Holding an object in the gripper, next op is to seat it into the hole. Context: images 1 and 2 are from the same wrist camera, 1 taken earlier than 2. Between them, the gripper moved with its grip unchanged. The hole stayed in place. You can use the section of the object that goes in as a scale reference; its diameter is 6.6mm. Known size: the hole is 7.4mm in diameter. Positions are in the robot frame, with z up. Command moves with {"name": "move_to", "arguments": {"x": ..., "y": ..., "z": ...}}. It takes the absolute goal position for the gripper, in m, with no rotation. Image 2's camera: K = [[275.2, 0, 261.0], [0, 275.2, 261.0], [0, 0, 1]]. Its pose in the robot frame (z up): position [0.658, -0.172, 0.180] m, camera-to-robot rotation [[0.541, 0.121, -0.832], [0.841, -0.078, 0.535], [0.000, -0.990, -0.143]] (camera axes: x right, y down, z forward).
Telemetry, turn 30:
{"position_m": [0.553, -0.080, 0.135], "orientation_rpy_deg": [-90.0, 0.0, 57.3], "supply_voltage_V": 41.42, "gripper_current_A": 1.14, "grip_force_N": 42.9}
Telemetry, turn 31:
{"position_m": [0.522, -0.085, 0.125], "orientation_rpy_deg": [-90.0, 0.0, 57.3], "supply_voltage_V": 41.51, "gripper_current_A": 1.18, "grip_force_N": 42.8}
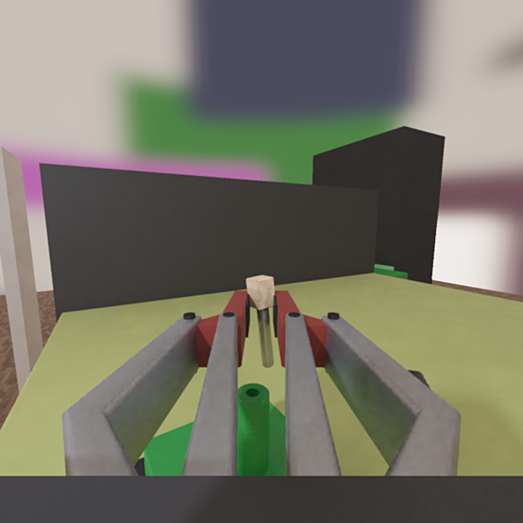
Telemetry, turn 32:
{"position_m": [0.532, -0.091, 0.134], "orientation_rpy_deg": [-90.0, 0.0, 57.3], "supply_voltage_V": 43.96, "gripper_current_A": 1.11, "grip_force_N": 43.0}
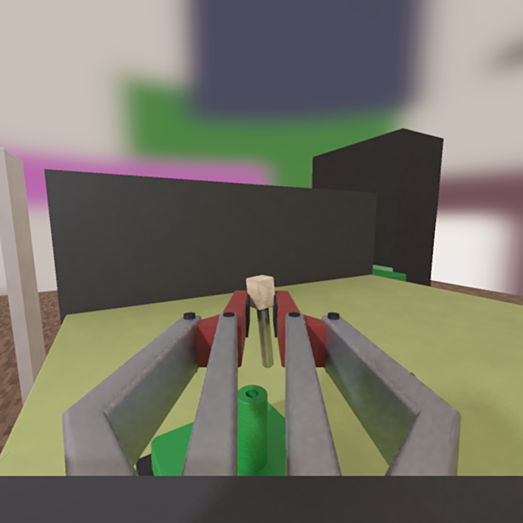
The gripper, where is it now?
[0.532, -0.091, 0.134]
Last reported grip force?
43.0 N
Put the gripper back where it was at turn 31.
{"name": "move_to", "arguments": {"x": 0.522, "y": -0.085, "z": 0.125}}
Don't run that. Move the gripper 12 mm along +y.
{"name": "move_to", "arguments": {"x": 0.532, "y": -0.079, "z": 0.134}}
